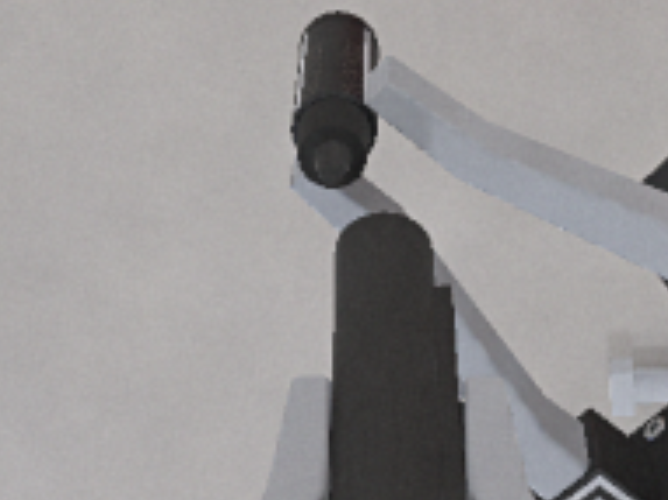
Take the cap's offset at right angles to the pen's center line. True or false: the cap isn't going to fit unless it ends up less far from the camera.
True
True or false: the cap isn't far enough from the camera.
False
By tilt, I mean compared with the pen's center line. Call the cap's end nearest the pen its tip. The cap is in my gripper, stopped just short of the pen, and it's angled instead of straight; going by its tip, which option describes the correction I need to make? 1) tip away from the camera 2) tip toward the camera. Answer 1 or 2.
1
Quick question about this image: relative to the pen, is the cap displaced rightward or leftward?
It's displaced rightward.
